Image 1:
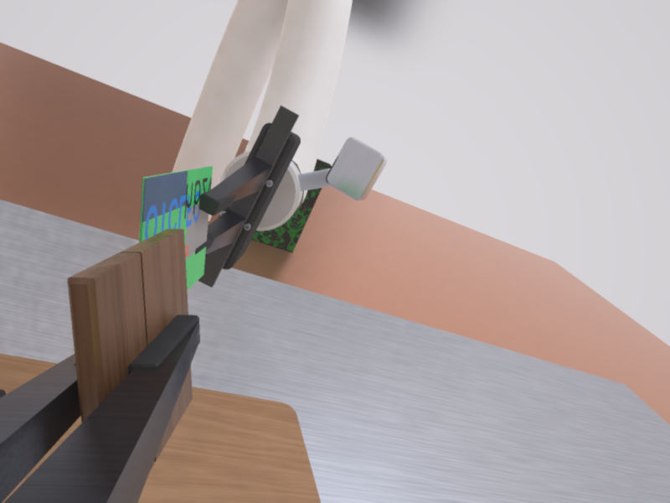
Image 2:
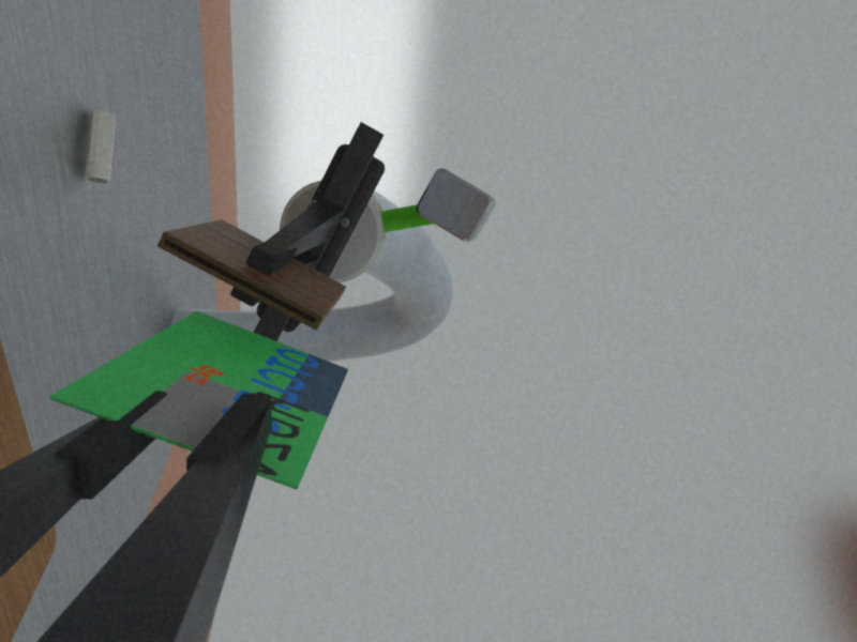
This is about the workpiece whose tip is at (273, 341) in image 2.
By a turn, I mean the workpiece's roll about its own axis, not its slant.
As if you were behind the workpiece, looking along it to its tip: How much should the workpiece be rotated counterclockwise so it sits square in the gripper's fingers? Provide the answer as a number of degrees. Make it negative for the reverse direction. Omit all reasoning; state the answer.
+20.5
